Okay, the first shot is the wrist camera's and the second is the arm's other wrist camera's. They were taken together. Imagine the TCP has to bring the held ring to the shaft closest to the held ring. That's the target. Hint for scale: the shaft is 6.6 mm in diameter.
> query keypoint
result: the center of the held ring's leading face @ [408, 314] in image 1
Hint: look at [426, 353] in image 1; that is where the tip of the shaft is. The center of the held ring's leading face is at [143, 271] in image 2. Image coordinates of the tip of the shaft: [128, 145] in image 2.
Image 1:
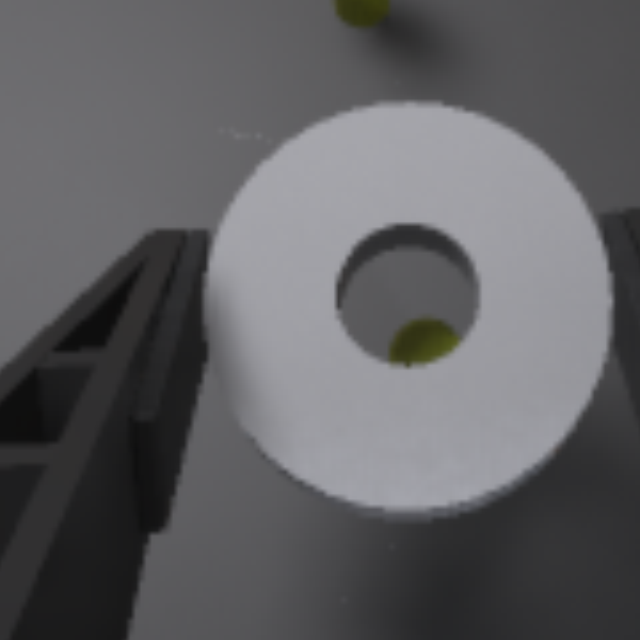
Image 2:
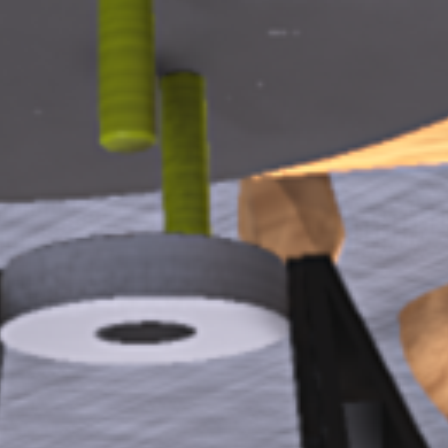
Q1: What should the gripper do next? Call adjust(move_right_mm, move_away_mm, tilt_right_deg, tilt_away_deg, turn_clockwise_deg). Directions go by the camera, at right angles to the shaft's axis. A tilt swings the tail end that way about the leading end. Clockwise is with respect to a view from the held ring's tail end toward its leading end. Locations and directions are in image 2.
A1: adjust(-1.4, 0.1, 0, 0, 0)
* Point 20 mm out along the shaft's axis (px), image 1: [426, 296]
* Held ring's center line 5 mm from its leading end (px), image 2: [144, 317]
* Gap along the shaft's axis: 15 mm
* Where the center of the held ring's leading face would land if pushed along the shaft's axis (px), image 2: [141, 144]
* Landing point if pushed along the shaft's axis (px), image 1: [410, 354]
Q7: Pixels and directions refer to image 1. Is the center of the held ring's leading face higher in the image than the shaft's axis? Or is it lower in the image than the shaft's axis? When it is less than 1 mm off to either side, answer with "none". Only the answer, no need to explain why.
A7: none
